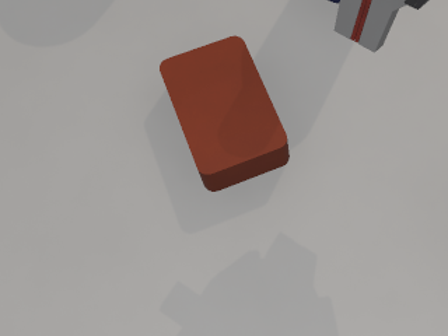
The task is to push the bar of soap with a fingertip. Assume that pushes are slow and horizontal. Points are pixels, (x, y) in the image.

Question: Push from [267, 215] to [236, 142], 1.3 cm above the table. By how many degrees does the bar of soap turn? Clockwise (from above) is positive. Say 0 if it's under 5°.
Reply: 0
